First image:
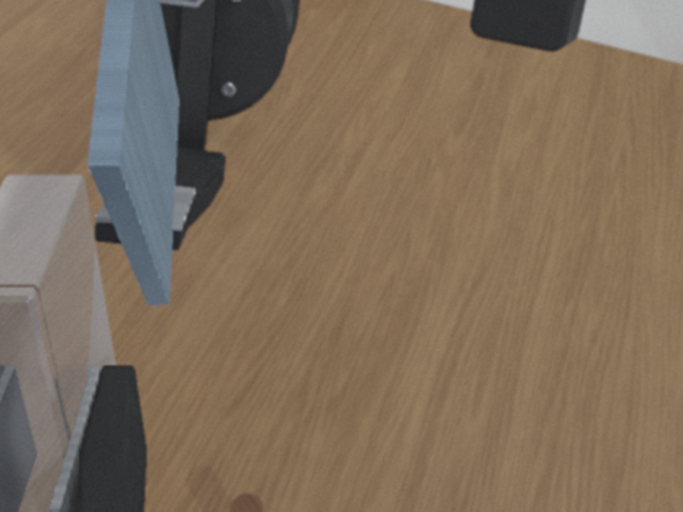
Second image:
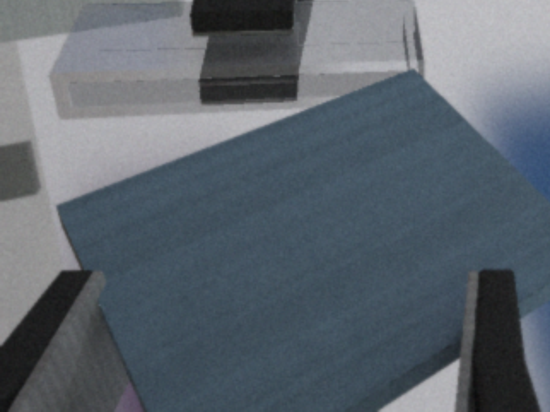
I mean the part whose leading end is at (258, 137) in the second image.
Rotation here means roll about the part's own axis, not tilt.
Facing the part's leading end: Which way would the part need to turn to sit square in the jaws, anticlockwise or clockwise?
clockwise

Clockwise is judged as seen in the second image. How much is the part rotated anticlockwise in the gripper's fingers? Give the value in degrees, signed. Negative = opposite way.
-9
